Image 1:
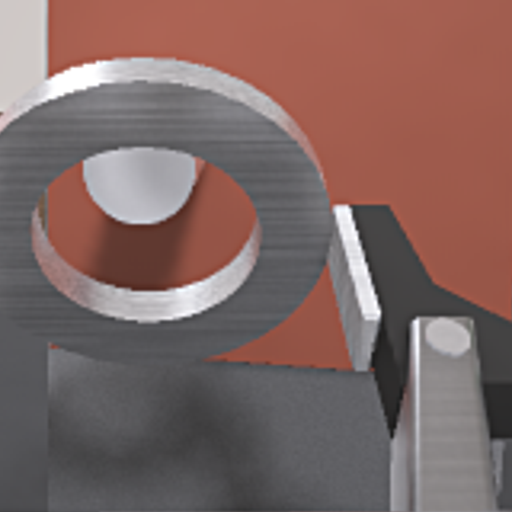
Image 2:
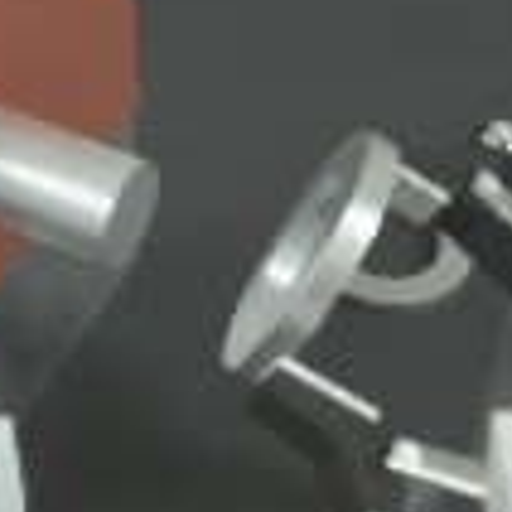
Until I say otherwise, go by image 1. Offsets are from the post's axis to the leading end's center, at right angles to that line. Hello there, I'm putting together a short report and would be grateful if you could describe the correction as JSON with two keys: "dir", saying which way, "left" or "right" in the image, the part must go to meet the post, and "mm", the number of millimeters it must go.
{"dir": "left", "mm": 6.7}

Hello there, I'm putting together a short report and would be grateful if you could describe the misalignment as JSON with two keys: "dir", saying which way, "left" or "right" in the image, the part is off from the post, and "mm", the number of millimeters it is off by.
{"dir": "right", "mm": 6.7}

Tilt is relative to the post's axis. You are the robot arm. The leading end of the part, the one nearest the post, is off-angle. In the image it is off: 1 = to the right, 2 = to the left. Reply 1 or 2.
2

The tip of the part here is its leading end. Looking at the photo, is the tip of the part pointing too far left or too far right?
It's pointing too far left.

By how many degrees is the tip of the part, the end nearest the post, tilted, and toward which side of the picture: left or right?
7° to the left

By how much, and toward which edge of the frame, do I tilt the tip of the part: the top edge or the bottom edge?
25° toward the bottom edge

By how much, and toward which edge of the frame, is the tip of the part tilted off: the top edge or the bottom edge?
25° toward the top edge

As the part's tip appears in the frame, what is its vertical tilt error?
Tip tilted up
